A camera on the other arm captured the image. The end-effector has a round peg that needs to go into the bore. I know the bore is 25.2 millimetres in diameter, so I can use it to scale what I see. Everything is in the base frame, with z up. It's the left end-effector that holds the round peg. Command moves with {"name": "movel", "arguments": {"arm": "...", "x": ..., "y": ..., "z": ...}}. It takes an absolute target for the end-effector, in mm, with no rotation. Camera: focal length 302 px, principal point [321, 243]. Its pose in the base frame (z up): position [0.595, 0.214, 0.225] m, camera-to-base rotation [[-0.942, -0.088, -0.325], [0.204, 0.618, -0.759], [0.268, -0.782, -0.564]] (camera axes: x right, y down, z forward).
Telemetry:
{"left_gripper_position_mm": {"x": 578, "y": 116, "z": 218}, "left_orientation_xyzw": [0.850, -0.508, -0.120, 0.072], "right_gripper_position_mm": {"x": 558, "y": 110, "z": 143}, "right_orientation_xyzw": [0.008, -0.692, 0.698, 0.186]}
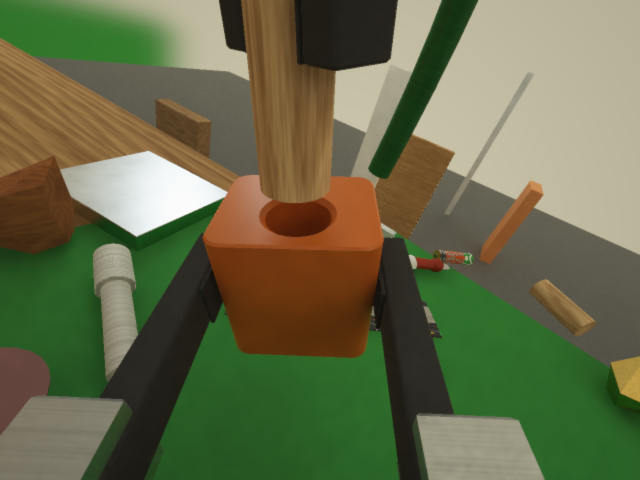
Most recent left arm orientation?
[0.850, -0.508, -0.120, 0.072]
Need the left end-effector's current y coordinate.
116
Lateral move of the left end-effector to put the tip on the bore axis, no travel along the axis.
{"name": "movel", "arguments": {"arm": "left", "x": 578, "y": 116, "z": 218}}
